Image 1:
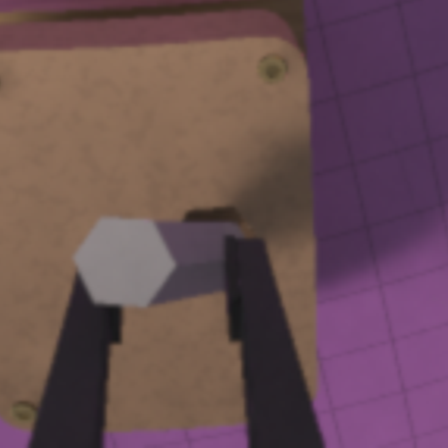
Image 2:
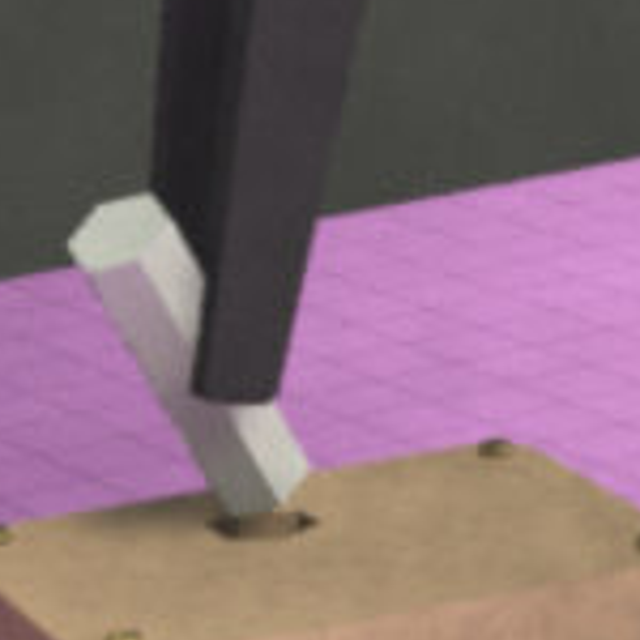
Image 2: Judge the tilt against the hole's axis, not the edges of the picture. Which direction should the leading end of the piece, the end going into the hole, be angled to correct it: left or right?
left
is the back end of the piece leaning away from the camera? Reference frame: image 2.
no
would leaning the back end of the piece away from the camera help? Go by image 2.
yes
